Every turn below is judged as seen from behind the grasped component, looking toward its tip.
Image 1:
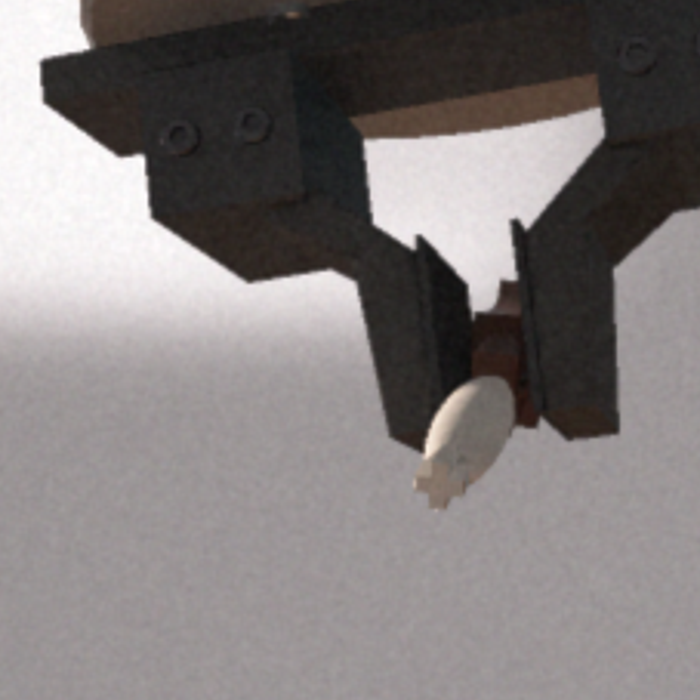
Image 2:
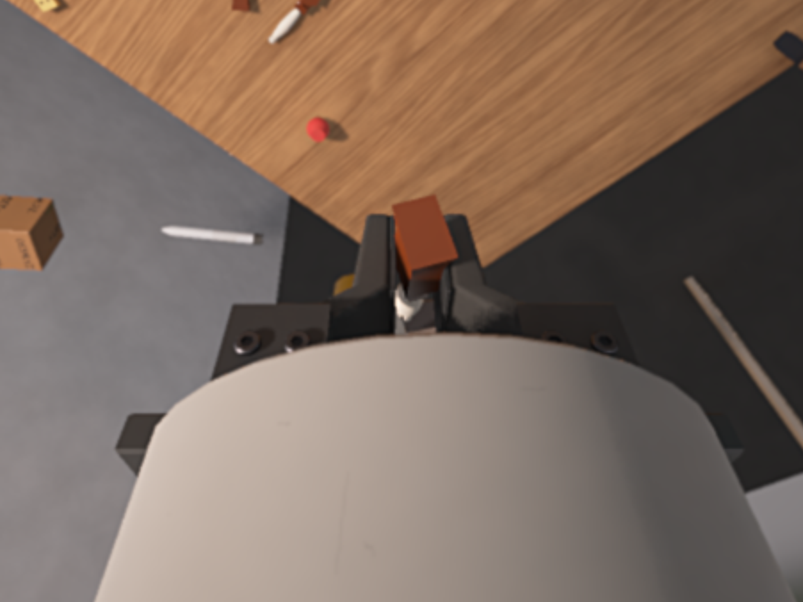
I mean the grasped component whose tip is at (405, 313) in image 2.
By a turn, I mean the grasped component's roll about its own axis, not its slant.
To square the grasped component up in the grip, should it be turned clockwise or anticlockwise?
Clockwise
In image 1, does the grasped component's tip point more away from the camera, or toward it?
Toward
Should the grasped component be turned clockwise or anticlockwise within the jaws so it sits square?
Clockwise
